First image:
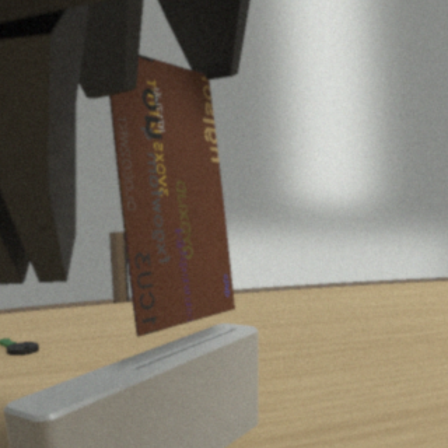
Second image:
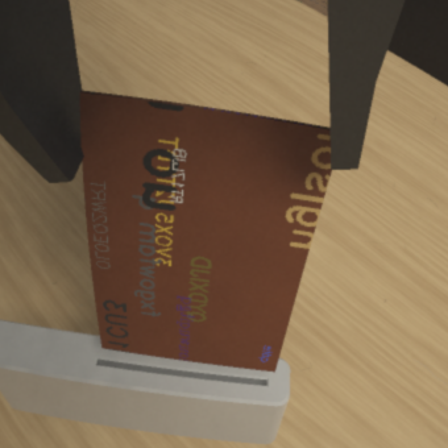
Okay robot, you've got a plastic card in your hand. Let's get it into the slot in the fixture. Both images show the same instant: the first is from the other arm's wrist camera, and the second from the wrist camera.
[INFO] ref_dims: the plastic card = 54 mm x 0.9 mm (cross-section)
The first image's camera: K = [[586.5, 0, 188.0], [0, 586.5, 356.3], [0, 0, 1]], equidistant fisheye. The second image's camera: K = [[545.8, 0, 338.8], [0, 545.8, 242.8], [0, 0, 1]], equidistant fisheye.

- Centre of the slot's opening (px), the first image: (189, 346)
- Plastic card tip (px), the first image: (191, 321)
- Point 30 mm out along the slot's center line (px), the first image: (186, 252)
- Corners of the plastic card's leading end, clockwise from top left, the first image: (139, 336), (231, 309), (233, 309), (142, 336)
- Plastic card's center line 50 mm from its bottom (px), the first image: (174, 167)
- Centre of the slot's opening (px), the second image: (180, 372)
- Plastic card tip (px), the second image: (187, 360)
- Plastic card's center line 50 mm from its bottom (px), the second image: (195, 240)
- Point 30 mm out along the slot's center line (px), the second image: (177, 321)
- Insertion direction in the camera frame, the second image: [-0.21, 0.65, 0.73]
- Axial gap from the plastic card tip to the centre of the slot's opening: 8 mm
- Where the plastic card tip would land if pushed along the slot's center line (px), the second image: (188, 371)
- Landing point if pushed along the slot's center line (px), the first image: (192, 344)
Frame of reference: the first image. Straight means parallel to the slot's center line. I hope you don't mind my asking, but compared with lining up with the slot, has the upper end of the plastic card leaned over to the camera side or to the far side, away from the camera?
Far side
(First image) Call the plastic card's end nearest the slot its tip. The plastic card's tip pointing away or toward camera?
toward
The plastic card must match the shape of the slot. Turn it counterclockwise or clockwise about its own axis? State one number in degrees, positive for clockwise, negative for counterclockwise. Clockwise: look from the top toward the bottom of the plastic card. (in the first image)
0
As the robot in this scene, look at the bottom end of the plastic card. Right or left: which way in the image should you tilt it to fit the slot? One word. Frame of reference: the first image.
left
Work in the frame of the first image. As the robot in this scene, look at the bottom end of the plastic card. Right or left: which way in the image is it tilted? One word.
right
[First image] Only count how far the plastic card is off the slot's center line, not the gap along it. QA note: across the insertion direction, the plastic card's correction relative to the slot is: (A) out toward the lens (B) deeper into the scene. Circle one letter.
A
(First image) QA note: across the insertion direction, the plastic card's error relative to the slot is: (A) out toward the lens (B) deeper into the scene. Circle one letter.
B
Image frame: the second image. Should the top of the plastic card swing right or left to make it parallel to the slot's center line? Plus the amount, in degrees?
Left, 3°
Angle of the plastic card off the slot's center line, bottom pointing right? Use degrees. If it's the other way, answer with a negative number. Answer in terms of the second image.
-3
